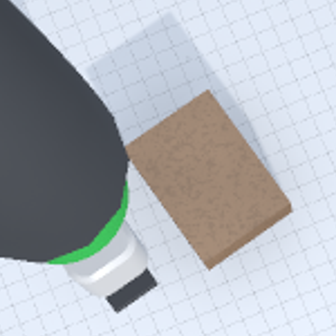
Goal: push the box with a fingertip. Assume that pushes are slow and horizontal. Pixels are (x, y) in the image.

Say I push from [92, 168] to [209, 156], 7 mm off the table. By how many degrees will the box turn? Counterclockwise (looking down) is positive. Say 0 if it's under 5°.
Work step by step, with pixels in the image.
In the image, it goes mostly right.
The center of mass is at [208, 180].
The push's line passes above the center of mass.
Pushing right, above the center of mass, turns it clockwise.
Answer: -28
